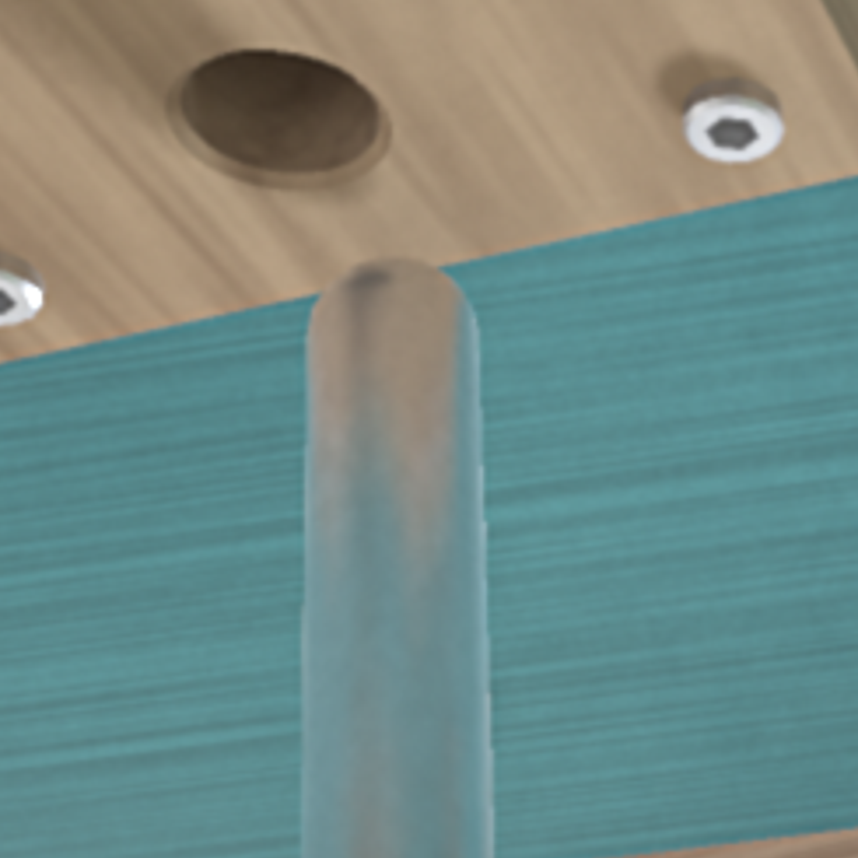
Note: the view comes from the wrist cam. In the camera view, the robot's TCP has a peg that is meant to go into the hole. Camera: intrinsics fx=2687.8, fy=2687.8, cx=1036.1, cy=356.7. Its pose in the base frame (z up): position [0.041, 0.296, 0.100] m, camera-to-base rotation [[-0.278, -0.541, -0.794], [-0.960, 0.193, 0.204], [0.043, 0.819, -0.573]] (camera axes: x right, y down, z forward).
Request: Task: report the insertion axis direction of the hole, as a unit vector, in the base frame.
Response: [0.00, 0.00, -1.00]
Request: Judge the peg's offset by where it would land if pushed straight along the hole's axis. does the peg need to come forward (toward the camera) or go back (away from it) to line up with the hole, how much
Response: forward, 6.1 mm
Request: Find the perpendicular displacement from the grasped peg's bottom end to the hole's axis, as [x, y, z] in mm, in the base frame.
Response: [7.9, 1.1, 0.0]
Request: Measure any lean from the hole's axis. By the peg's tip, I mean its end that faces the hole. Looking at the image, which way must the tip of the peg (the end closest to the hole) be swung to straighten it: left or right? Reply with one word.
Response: right
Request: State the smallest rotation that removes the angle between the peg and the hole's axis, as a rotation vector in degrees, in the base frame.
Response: [-5, 3, 0]
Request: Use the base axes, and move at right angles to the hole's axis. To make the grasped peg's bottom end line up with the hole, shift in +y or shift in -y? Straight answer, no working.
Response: +y
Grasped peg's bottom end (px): x=392, y=273
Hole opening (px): x=279, y=122
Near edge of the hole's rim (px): x=286, y=59
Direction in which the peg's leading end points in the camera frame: [-0.14, -0.83, 0.54]
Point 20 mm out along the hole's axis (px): x=213, y=555
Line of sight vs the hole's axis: 51.0 deg
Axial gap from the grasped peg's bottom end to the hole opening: 2.2 mm
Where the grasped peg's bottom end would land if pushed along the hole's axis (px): x=397, y=231
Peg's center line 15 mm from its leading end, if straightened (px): x=355, y=586
